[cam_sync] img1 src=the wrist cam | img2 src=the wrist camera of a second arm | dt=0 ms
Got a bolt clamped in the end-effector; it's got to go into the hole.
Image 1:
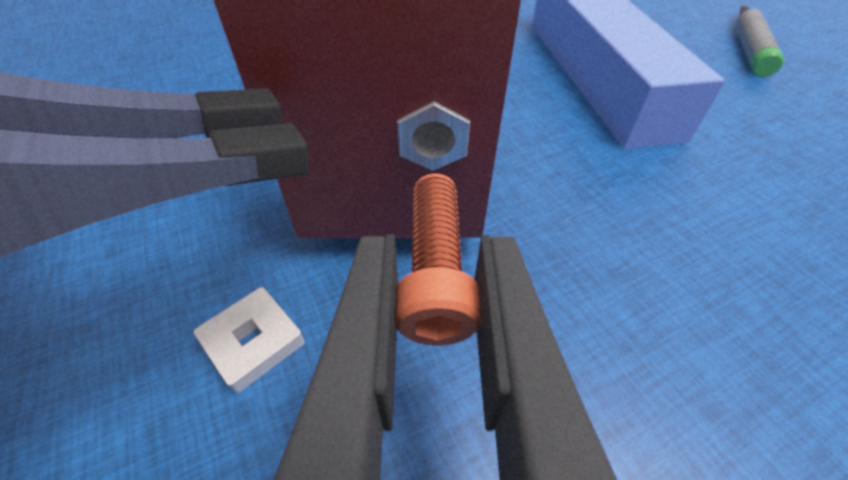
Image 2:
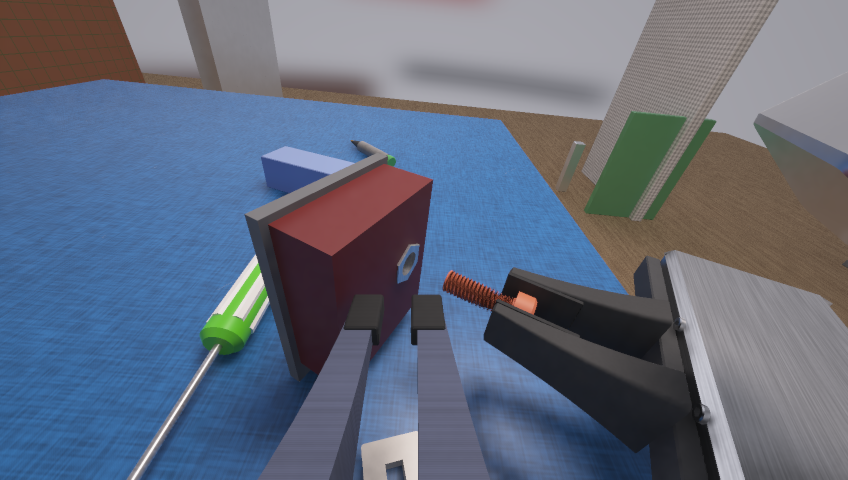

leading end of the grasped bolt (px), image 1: (434, 189)
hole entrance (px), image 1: (433, 140)
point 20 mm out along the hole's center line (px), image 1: (434, 193)
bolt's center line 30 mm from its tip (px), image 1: (437, 301)
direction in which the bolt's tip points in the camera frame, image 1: [0.00, -0.76, 0.65]
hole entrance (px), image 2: (409, 263)
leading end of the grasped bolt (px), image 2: (447, 280)
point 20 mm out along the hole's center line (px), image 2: (449, 281)
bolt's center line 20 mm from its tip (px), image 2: (491, 300)
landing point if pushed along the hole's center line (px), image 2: (409, 263)
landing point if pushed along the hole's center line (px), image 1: (433, 139)
